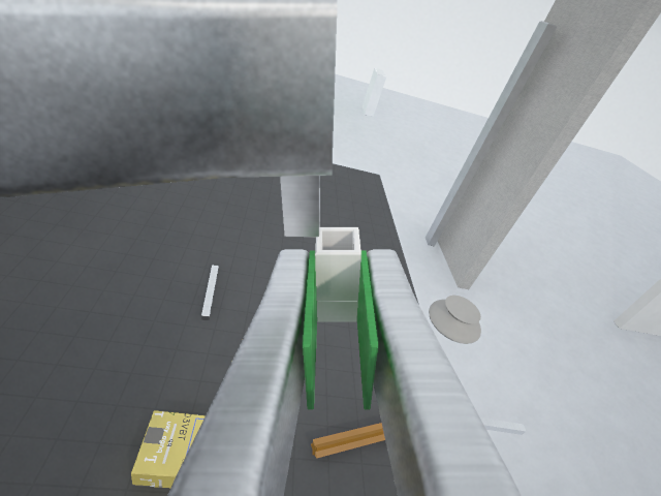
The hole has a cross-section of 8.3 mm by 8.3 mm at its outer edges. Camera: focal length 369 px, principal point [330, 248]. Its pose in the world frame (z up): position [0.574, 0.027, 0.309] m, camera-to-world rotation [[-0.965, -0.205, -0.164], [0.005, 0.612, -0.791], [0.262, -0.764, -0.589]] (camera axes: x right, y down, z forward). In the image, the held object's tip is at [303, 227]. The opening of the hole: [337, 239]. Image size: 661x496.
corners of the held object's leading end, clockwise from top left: [290, 219], [317, 219], [316, 237], [287, 236]
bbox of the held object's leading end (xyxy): [287, 219, 317, 237]
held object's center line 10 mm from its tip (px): [301, 188]
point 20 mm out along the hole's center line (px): [338, 169]
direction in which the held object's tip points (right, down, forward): [-0.02, 0.76, 0.65]
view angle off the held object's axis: 52.8°
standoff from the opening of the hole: 11 mm
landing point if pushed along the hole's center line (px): [305, 267]
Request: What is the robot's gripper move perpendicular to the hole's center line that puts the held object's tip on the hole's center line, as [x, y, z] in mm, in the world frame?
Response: [-7.7, -10.9, 2.3]
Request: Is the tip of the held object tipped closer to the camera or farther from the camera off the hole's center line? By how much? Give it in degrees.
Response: farther, 1.7°
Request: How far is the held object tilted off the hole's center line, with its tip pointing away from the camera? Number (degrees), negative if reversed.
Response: 1.7
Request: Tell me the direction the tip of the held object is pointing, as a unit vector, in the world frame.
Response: [-0.24, -0.05, -0.97]
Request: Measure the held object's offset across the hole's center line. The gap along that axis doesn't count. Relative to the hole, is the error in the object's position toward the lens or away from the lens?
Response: Toward the lens
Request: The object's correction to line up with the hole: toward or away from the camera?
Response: Away
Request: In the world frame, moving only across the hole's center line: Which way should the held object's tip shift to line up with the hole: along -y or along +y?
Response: -y
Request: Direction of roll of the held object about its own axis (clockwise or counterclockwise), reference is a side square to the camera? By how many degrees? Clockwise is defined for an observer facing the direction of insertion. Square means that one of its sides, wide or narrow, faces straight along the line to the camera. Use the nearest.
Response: clockwise, 4.5°
